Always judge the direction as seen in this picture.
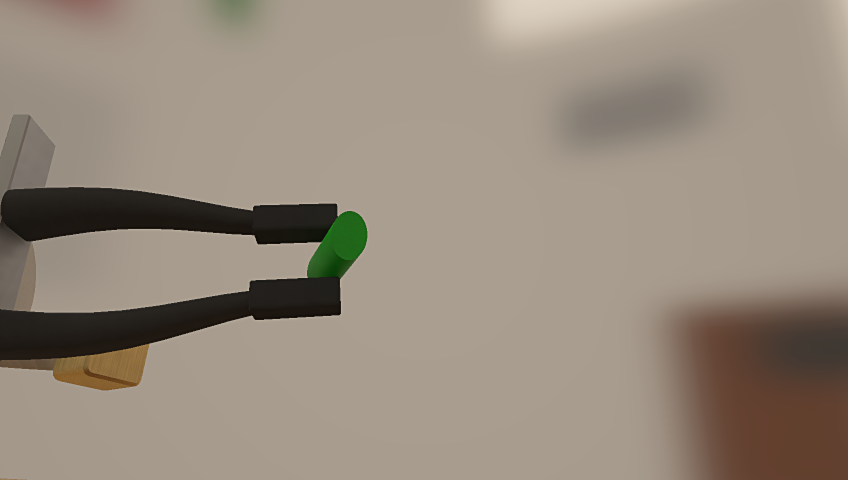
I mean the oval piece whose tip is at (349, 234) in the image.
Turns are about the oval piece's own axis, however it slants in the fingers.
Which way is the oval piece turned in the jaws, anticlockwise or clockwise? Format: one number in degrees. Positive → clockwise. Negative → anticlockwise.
12
